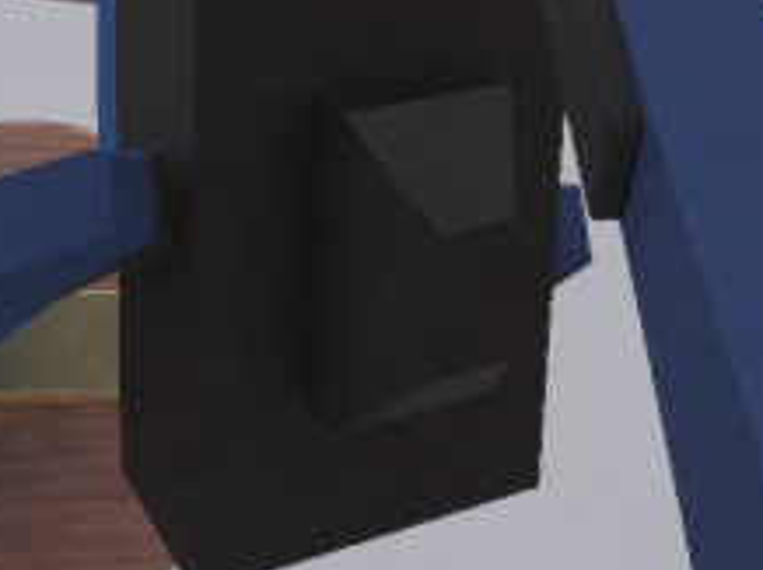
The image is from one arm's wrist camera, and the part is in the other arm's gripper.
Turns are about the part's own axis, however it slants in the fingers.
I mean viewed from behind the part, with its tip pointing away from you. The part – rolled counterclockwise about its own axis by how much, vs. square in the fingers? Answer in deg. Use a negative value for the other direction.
-14
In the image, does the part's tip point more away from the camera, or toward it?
Toward
